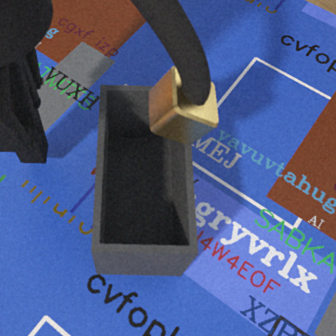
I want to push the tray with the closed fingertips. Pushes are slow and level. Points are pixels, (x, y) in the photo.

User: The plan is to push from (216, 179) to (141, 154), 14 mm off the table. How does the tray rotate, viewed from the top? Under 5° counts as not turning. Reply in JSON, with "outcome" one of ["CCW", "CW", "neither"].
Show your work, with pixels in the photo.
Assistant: In the photo, it goes mostly left.
The center of mass is at (141, 185). Projected to the push's height, it's at (140, 191).
The push's line passes above the center of mass.
Pushing left, above the center of mass, turns it counterclockwise.
Answer: {"outcome": "CCW"}
